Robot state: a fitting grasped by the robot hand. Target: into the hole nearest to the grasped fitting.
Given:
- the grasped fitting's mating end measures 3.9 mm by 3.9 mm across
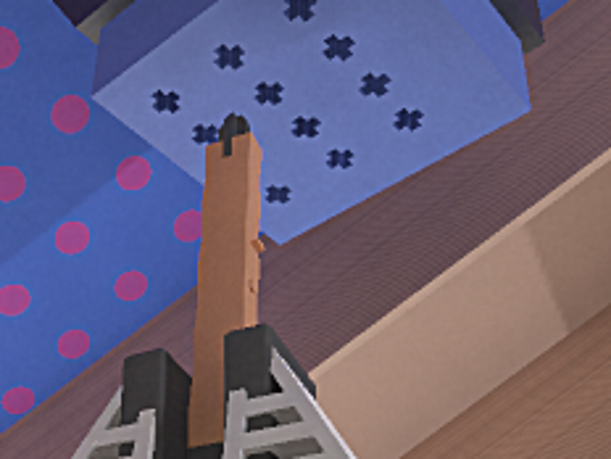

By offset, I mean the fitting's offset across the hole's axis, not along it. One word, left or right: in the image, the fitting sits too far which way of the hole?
right

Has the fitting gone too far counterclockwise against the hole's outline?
No
